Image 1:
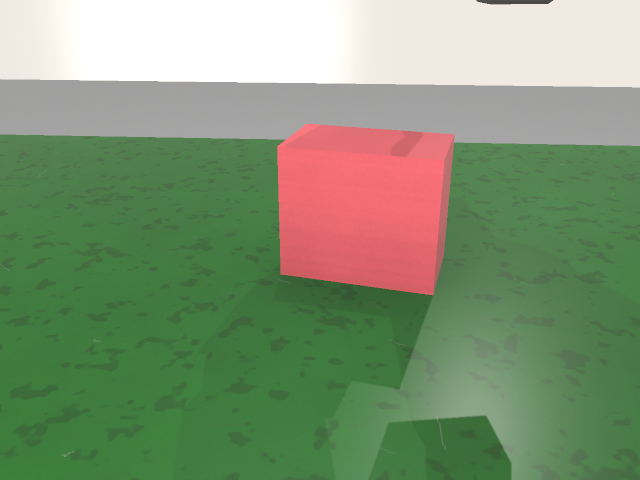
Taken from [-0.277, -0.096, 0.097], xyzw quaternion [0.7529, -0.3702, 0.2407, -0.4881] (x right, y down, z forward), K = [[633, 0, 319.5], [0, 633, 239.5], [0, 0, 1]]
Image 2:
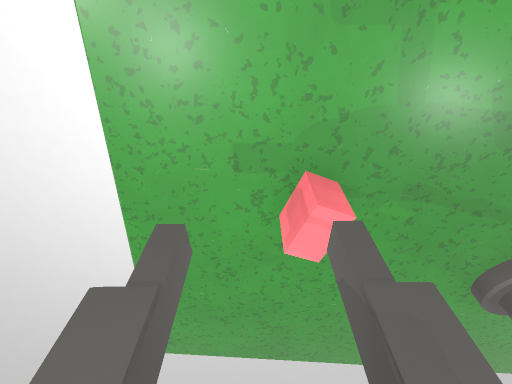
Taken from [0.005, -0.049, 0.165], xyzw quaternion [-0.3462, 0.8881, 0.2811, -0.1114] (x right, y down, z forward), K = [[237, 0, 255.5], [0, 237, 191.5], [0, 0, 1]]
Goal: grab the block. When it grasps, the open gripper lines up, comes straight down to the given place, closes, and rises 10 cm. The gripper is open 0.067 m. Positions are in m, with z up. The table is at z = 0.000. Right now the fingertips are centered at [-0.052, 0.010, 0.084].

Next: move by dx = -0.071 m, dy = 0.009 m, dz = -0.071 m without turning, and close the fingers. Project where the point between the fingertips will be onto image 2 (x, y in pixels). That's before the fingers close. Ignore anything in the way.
[311, 221]

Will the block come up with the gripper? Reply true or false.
true

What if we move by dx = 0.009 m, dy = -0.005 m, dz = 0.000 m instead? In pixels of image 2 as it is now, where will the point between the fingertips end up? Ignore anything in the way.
[251, 221]

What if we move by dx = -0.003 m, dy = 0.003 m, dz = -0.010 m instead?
[260, 227]

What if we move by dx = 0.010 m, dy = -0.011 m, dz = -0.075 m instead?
[257, 144]

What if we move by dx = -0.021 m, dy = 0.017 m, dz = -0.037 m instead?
[263, 224]
